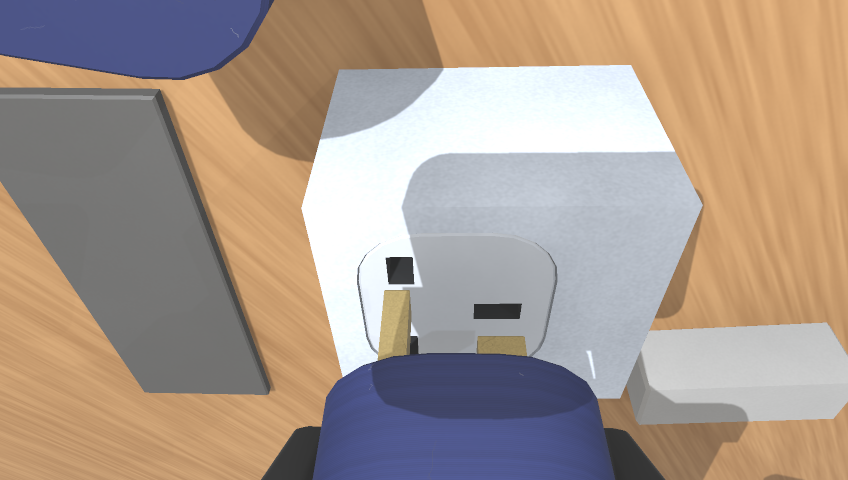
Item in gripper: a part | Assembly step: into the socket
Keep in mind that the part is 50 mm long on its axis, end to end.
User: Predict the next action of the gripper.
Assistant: It's lined up and straight, so guide it straight in.

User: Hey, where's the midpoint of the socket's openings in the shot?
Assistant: (455, 311)

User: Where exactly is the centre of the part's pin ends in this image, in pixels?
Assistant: (456, 340)

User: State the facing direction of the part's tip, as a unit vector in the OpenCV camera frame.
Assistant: [0.02, -0.70, 0.71]

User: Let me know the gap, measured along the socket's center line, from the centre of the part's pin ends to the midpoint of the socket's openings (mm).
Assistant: 6.4

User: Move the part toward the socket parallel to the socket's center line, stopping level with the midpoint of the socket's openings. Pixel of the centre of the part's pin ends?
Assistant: (456, 311)
